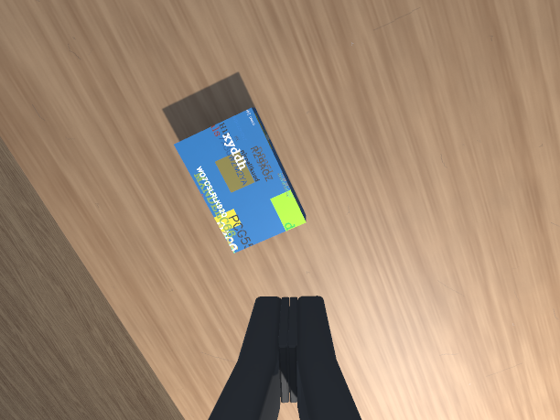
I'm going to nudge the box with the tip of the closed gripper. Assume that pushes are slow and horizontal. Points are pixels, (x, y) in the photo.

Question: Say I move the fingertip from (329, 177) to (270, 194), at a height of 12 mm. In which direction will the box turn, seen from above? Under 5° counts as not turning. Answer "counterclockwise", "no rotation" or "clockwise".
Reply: clockwise

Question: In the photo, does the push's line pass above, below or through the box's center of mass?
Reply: Below it

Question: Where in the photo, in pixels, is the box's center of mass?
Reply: (244, 181)

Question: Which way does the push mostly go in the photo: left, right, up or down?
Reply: left
